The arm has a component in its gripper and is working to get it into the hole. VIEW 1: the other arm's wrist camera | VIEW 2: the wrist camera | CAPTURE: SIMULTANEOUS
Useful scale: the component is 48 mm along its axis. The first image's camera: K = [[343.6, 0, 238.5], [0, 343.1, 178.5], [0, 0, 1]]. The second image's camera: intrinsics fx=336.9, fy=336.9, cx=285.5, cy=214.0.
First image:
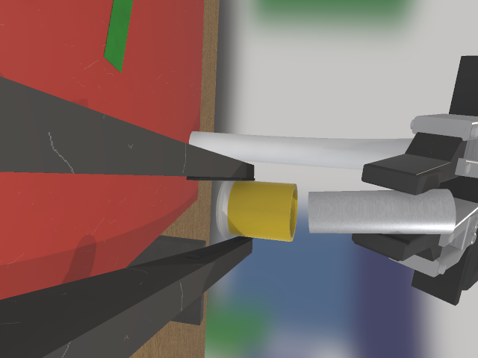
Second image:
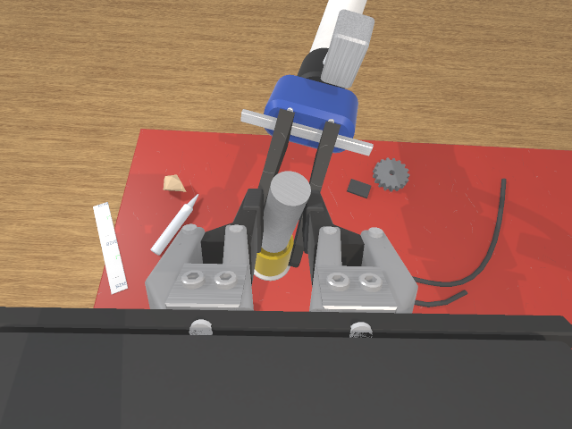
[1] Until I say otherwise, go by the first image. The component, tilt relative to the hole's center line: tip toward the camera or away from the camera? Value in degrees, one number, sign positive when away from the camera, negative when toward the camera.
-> -1.6

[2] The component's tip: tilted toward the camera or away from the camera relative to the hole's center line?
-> Toward

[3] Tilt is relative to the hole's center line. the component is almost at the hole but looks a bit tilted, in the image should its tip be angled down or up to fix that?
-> its tip should be angled up.

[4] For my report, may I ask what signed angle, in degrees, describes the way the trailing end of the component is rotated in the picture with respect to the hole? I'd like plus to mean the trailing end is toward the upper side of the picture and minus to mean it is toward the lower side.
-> +5.4°

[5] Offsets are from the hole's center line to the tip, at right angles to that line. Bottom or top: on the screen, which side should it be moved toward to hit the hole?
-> bottom

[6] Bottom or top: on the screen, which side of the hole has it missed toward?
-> top

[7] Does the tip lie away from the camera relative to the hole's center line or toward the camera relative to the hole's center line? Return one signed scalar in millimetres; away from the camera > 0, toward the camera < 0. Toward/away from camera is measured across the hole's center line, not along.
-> 2

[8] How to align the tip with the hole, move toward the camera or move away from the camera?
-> Toward

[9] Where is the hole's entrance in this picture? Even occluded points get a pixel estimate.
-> (293, 212)

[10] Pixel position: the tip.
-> (309, 212)

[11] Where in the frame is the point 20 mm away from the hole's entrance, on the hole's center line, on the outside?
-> (347, 217)

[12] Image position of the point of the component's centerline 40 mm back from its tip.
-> (421, 211)

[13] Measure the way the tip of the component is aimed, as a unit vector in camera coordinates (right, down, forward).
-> [-0.97, 0.03, 0.25]

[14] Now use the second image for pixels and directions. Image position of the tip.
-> (273, 238)

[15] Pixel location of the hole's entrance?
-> (272, 240)

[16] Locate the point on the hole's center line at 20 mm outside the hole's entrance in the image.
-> (275, 221)

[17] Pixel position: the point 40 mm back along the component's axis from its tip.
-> (287, 198)

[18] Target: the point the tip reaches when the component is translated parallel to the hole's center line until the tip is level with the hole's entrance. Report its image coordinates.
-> (272, 243)

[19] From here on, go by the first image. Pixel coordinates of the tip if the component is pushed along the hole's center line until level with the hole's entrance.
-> (294, 211)

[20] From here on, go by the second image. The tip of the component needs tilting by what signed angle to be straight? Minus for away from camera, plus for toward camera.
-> +2.8°

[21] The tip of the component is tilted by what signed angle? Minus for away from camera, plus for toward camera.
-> -2.8°

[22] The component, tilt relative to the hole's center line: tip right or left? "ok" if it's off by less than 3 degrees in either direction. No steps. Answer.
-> Left

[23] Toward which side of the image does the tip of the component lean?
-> Left
